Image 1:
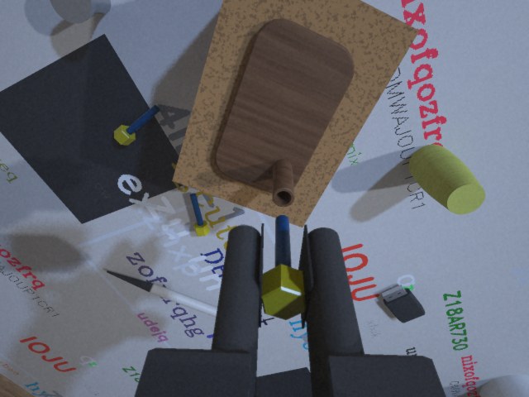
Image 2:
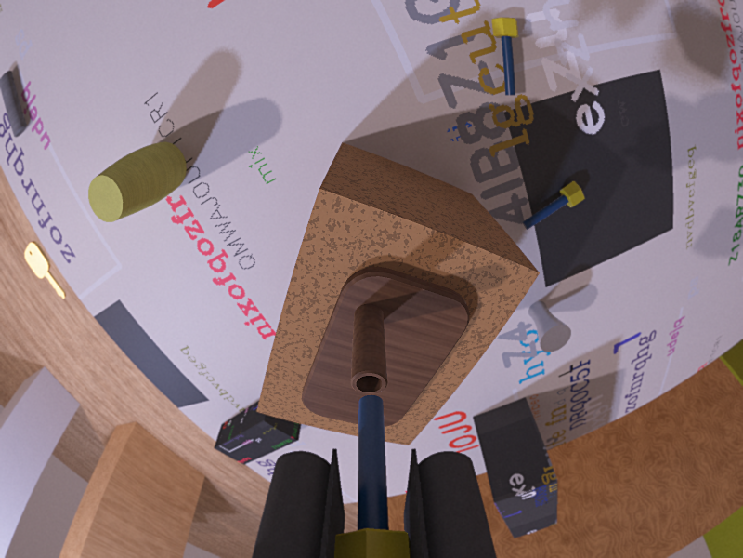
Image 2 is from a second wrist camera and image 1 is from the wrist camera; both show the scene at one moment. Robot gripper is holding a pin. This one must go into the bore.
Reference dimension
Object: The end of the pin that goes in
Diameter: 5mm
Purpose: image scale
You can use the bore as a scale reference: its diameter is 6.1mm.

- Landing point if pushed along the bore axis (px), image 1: (281, 207)
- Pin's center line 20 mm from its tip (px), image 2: (372, 490)
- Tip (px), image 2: (371, 402)
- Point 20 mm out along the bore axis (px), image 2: (369, 459)
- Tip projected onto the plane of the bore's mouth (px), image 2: (370, 371)
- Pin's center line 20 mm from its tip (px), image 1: (282, 258)
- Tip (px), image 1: (282, 220)
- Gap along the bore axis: 9 mm
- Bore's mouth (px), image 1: (283, 198)
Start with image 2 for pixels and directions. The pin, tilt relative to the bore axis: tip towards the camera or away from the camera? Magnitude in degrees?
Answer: 0°
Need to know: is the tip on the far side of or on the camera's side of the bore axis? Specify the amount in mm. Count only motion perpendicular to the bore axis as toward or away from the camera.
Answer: 4 mm to the camera's side
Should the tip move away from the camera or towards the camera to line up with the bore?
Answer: Away
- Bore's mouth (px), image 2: (369, 384)
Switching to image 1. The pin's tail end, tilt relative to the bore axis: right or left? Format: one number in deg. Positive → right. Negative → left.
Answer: 0
